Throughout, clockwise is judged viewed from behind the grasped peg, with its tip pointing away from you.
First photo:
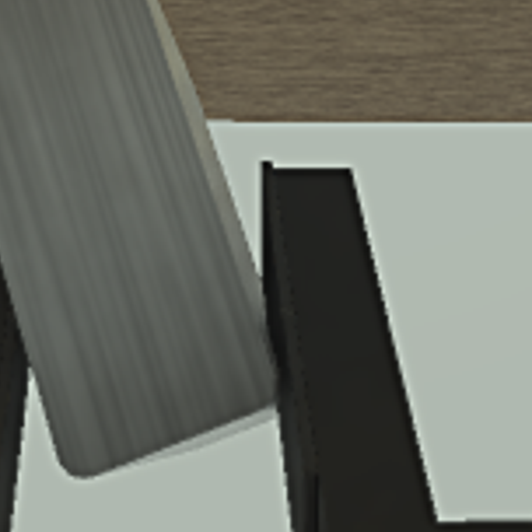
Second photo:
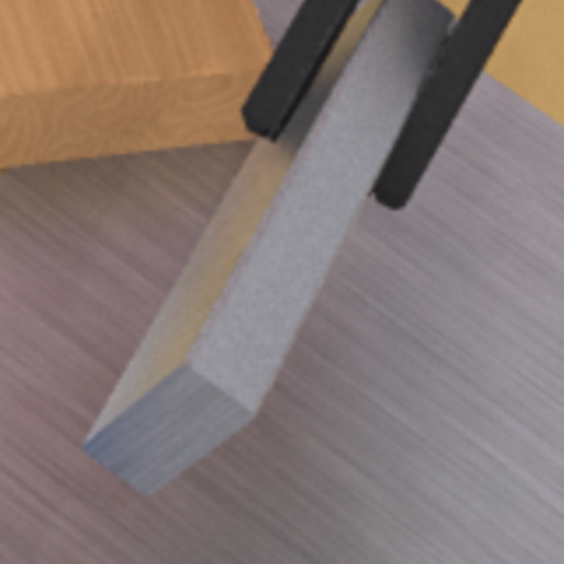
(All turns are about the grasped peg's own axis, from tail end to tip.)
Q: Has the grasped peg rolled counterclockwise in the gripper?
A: yes
